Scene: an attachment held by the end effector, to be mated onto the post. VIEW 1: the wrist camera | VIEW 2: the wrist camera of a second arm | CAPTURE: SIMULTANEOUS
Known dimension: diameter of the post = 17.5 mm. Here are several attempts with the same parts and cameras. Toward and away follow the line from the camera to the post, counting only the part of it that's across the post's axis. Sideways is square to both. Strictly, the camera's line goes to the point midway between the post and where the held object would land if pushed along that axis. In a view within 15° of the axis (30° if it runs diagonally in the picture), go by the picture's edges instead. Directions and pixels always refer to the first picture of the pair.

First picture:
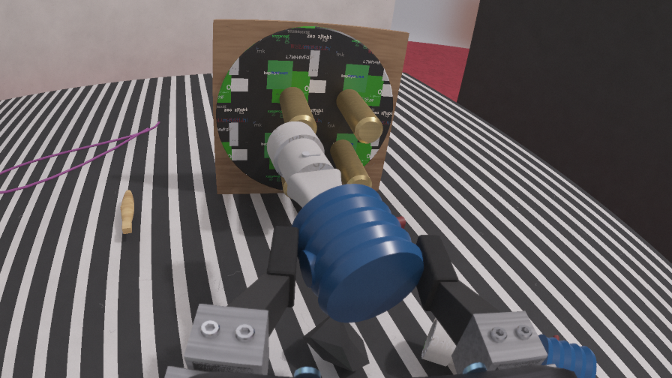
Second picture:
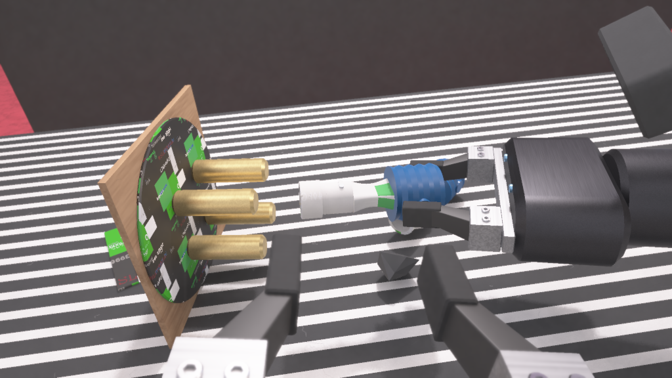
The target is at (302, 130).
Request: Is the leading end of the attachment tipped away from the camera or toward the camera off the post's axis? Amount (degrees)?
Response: 7.2 degrees toward
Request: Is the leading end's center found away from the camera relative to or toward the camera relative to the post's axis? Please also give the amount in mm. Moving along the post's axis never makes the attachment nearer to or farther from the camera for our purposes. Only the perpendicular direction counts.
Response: 10.4 mm toward
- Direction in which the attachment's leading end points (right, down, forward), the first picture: [-0.38, -0.59, 0.71]

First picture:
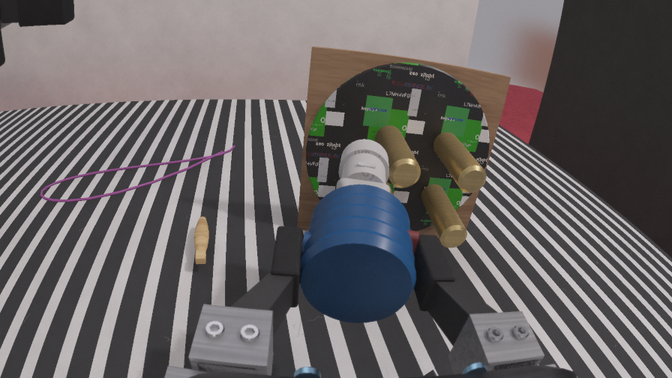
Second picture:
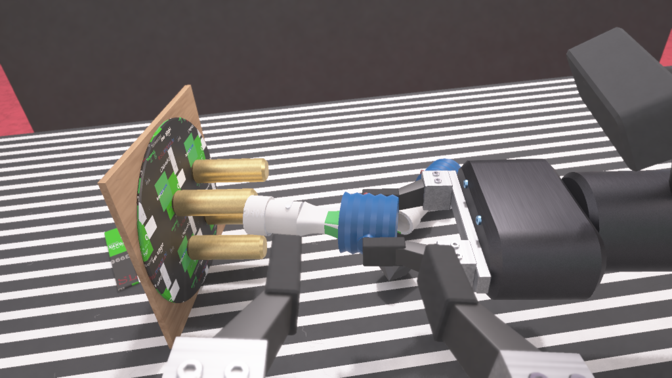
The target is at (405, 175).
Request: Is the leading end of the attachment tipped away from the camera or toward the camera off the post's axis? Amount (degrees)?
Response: 3.1 degrees away
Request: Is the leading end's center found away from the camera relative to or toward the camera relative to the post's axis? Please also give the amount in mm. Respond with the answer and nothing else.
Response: 16.9 mm toward
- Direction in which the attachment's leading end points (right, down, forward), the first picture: [0.09, -0.49, 0.87]

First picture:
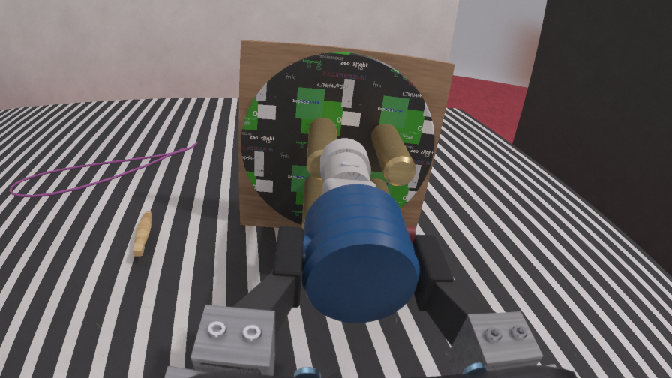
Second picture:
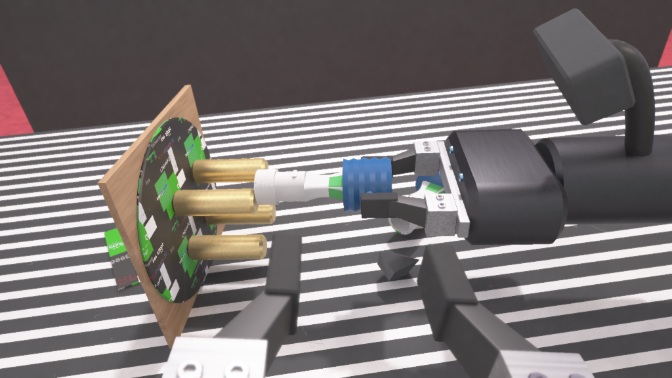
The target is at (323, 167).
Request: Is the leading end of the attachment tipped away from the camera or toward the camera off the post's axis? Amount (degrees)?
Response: 0.0 degrees
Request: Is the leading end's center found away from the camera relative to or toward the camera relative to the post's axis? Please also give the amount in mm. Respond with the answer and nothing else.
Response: 3.0 mm toward
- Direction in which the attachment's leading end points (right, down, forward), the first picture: [-0.04, -0.49, 0.87]
